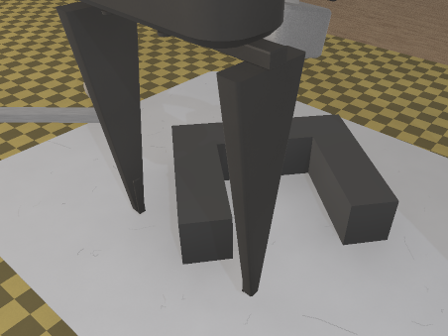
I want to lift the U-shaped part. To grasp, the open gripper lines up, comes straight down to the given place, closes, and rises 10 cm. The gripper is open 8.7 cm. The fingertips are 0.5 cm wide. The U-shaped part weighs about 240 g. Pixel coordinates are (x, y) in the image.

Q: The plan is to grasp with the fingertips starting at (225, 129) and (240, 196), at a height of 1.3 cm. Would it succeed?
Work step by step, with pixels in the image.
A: Way in: clear.
The fingers overlap it by 1.9 cm from their tips.
Width at the pads: 2.9 cm
Once gripped, the pads press on it head-on.
Weight: about 240 g
Center of mass: (268, 170), 3.6 cm horizontally from the middle of where it's gripped
The pads can hold that.
Answer: Yes
